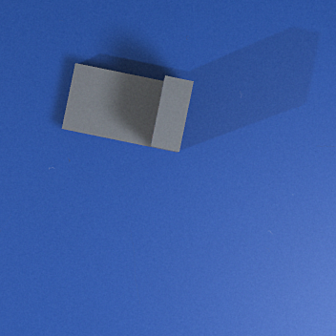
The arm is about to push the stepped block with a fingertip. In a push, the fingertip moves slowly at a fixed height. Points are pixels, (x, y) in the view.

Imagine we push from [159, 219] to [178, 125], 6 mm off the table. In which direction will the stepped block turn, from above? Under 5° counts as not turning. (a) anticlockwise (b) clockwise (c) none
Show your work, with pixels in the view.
In the view, it goes mostly up.
The center of mass is at [146, 111].
The push's line passes right of the center of mass.
Pushing up, right of the center of mass, turns it counterclockwise.
Answer: a
